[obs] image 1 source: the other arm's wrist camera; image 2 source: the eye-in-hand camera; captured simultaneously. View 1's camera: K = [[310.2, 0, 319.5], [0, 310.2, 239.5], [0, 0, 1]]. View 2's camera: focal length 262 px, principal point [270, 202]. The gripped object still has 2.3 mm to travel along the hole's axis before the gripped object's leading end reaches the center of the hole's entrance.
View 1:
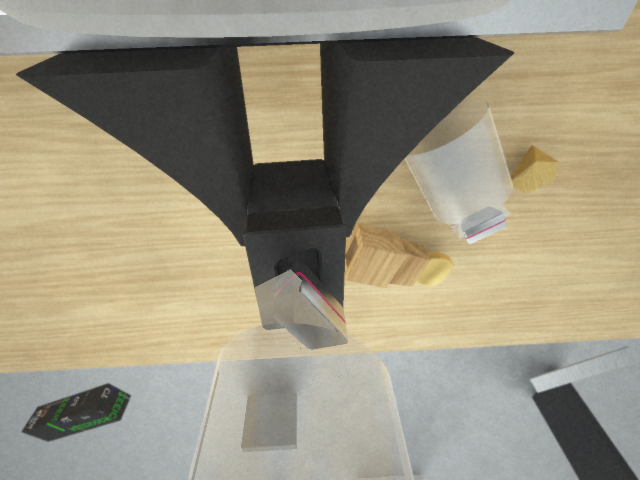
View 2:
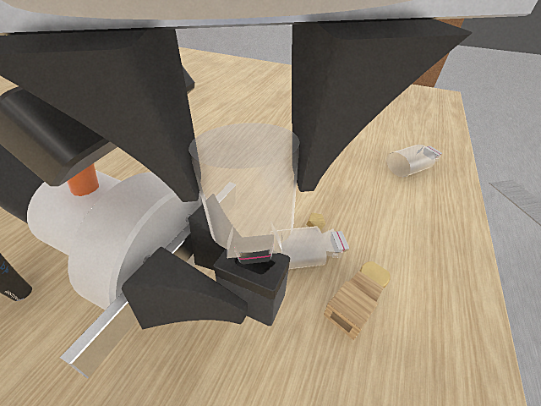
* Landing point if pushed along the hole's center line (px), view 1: [307, 285]
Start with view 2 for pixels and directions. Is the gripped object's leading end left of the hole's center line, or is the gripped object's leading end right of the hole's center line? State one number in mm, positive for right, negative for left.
1
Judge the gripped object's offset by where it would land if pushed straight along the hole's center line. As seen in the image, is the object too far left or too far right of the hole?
Too far right
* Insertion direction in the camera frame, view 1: [-0.11, -0.60, 0.79]
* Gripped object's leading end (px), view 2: [254, 255]
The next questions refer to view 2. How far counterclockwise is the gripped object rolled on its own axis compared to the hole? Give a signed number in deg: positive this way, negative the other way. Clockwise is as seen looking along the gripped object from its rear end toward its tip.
30
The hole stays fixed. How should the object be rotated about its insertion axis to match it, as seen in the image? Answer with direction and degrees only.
clockwise 30 degrees
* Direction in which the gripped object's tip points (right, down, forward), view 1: [-0.04, -0.59, 0.81]
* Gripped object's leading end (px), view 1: [308, 292]
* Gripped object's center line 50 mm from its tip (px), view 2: [247, 172]
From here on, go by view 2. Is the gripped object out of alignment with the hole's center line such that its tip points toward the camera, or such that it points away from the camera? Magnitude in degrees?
Away, 3°
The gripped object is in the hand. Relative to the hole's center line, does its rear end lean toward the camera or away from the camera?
Toward
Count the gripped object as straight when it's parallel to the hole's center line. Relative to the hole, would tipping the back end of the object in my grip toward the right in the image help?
Yes
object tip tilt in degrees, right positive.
3
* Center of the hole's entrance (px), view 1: [299, 284]
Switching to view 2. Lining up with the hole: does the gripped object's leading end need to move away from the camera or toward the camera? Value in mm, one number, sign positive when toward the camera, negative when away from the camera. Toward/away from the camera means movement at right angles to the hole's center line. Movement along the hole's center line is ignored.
1
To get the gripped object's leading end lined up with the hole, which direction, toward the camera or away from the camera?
Toward
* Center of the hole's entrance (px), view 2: [252, 261]
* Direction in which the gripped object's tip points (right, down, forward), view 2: [0.01, 0.72, 0.70]
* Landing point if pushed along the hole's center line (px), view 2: [254, 258]
